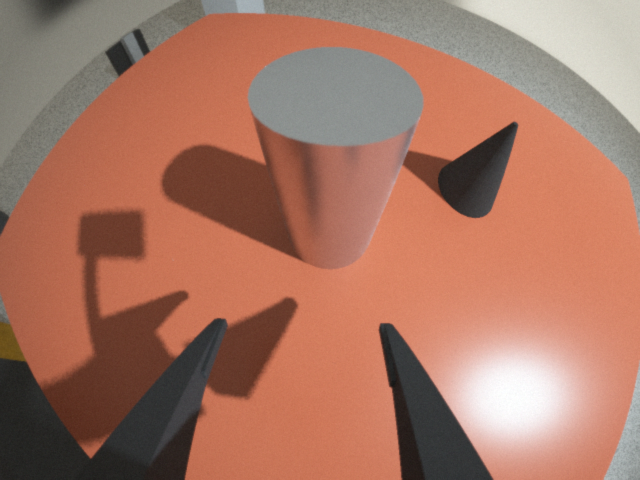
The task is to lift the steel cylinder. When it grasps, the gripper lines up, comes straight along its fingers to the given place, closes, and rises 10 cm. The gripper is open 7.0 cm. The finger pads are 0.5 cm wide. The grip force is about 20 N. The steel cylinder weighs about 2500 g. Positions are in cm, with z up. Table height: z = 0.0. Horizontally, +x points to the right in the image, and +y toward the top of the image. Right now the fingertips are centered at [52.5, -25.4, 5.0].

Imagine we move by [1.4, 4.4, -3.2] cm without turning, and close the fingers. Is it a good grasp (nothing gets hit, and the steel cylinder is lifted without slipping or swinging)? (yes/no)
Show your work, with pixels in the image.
Open fingertips: [272, 254] and [385, 256]
Their height above the table: 1.8 cm
Way in: clear.
The fingers overlap it by 0.6 cm from their tips.
They meet a corner or a slope.
That's too steep for friction to hold.
Answer: no

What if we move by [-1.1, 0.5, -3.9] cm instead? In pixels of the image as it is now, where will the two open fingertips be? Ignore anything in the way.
[233, 318] and [347, 322]
